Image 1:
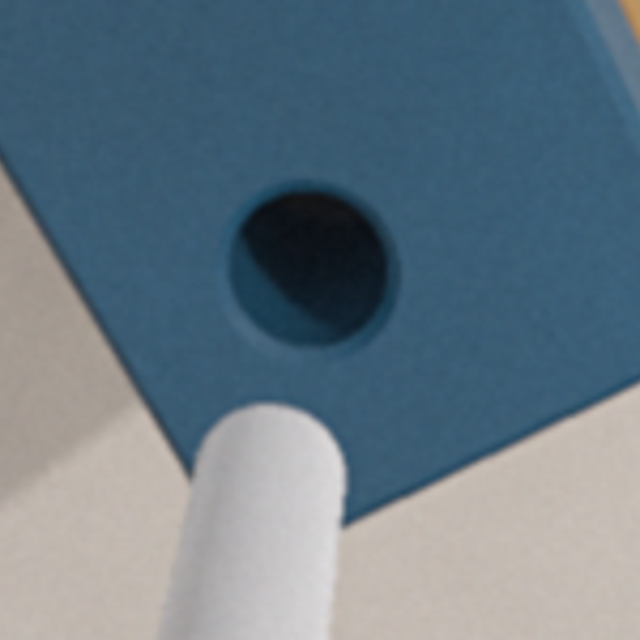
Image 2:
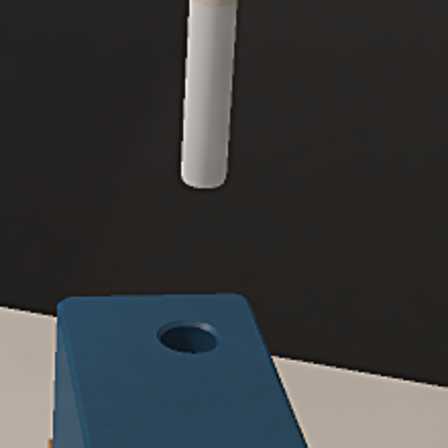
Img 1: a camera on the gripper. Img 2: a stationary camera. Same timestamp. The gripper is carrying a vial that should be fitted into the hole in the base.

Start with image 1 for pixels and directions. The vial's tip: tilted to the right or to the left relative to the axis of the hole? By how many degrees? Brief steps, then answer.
Tip at (271, 470)
20 mm back along its center line: (247, 613)
If it were straight, that would be at (240, 614)
The difference has a component of 7.1 px to the right
At about 20.37 px/mm, that's 7.1 / 20.37 = 0.3 mm
Its rear end leans asin(0.3 / 20) = 1° that way, so its tip points to the left
Answer: left, 1°

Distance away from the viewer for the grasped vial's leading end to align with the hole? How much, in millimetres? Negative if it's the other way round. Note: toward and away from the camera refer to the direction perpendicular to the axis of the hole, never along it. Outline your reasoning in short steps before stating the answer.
Image 1: tip at (271, 470), hole at (307, 273)
Image 2: tip at (203, 179), hole at (189, 336)
Let g be the gap along the axis, d the offset away from image 1's camera, and s the offset to the right in image 1
s ≈ 0.4 mm
In image 1 it looks 10.8 mm out along the axis: 0.29 g + 0.96 d = 10.8
In image 2 it looks 28.4 mm out along the axis: 0.86 g + 0.44 d + 0.25 s = 28.4
Solving: g = 32.1 mm, d = 1.5 mm
Answer: -1.5

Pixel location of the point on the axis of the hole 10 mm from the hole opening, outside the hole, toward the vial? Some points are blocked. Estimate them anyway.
(297, 320)

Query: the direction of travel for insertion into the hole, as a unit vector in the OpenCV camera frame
[0.01, -0.51, 0.86]

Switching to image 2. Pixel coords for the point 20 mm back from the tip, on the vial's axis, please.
(209, 76)

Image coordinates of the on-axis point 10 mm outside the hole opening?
(192, 290)

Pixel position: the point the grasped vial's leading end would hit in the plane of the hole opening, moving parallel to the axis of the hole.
(191, 332)

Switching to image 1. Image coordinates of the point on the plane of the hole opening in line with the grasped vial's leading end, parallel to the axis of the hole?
(308, 297)
